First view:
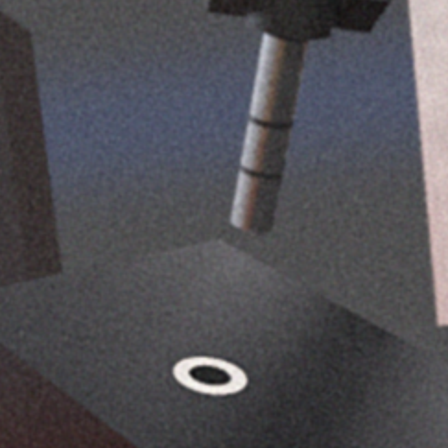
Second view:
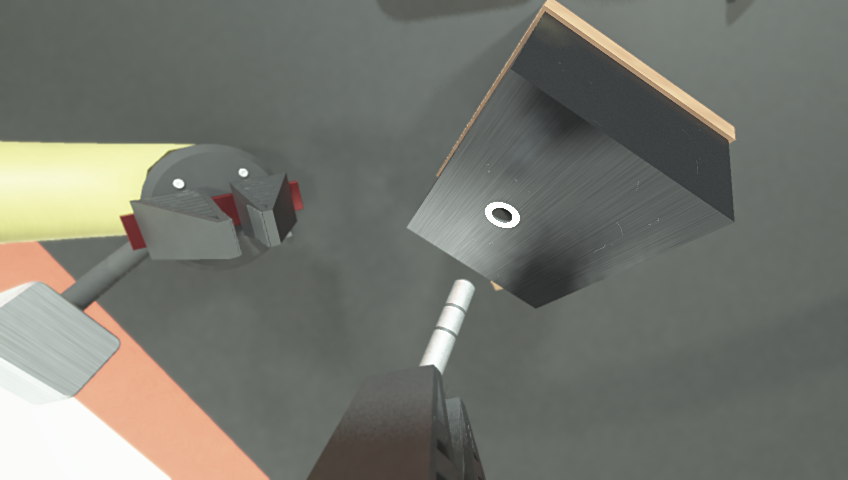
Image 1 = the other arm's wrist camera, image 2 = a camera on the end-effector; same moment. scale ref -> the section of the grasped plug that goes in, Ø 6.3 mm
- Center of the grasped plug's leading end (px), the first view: (251, 229)
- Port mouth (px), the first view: (210, 375)
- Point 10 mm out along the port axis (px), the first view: (219, 319)
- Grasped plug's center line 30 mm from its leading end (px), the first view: (287, 29)
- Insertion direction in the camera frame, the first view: [-0.12, 0.90, 0.42]
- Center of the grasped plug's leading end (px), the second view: (465, 283)
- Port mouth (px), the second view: (502, 215)
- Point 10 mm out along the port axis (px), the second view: (492, 237)
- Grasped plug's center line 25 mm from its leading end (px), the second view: (434, 361)
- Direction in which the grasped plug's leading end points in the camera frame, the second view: [0.39, -0.74, 0.54]
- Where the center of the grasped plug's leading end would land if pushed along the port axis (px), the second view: (493, 219)
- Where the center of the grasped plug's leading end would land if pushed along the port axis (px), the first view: (224, 388)
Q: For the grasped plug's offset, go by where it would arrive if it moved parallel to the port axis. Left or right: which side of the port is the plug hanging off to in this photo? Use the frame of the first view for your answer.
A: right
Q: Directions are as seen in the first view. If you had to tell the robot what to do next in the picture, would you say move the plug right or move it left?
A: I'd say move it left.
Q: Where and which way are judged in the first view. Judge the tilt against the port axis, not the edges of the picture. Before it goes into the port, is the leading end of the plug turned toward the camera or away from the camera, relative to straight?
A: toward
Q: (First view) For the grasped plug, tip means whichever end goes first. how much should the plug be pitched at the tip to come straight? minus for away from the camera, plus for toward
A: -2°
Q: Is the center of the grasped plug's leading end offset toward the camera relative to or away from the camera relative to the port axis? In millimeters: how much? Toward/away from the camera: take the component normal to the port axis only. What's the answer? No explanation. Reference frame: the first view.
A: Toward, 3 mm
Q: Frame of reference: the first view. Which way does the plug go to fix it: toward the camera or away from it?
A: Away from the camera, 3 mm.
